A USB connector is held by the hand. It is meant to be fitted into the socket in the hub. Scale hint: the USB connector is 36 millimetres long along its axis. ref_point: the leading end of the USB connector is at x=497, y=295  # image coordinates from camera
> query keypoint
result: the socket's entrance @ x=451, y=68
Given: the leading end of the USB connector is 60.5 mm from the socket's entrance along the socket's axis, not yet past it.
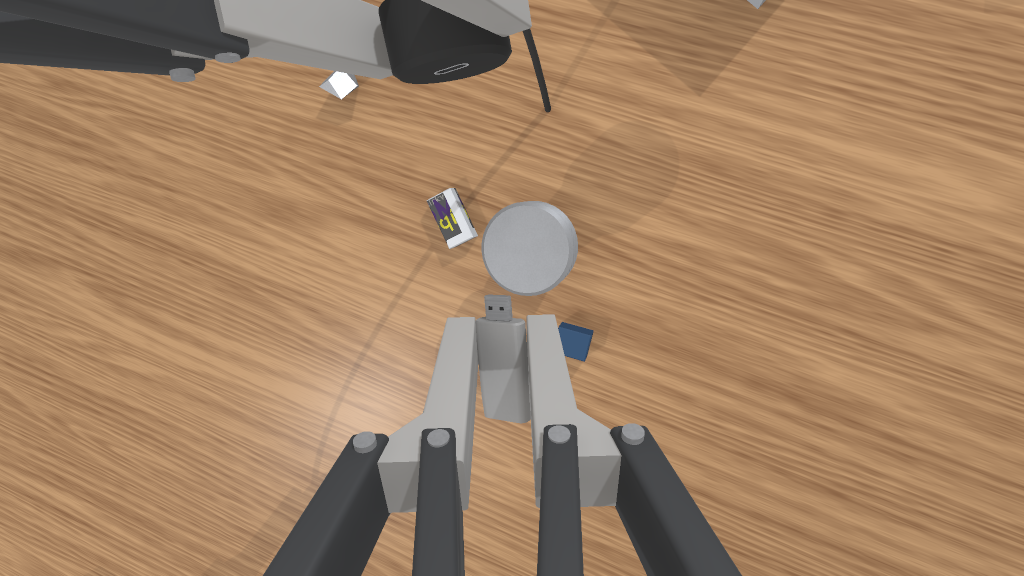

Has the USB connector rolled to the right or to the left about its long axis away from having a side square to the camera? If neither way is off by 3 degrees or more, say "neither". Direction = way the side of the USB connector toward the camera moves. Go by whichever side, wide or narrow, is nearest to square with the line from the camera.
left

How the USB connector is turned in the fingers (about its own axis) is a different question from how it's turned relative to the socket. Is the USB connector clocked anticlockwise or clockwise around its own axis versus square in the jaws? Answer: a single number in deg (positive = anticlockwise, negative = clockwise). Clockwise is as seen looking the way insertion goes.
29

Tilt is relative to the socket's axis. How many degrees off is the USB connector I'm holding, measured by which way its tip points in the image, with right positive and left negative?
6°
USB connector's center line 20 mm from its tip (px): x=503, y=363
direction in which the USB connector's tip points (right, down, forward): [-0.08, -0.97, -0.21]
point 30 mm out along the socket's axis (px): x=475, y=186
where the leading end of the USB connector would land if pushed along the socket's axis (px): x=451, y=68
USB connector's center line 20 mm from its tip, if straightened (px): x=510, y=362
